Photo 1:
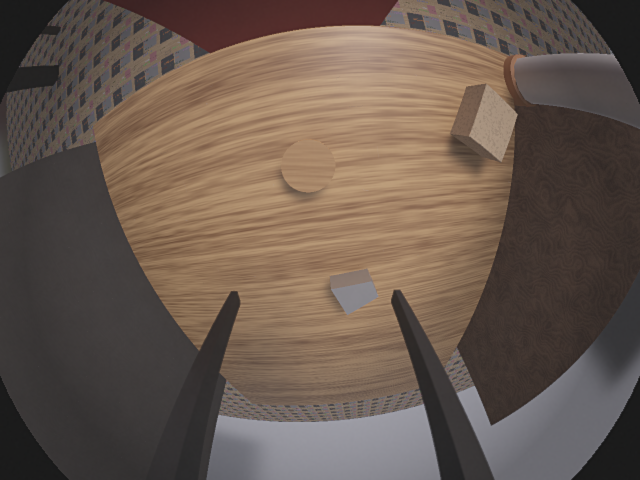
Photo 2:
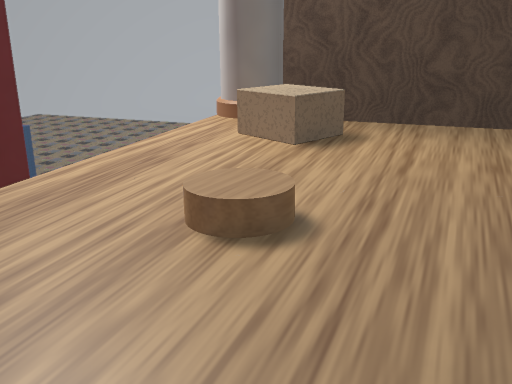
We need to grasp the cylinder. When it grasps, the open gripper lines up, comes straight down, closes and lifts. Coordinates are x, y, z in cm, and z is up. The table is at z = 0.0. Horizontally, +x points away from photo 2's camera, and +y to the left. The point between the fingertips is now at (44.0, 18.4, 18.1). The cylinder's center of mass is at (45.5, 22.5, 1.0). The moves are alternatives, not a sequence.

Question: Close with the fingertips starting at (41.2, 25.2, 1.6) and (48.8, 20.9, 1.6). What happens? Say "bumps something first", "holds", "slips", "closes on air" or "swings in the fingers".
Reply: holds

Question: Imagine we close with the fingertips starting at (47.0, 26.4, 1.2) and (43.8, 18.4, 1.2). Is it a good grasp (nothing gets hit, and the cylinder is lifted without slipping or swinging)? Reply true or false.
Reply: true

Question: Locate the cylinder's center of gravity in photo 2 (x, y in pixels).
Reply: (239, 199)
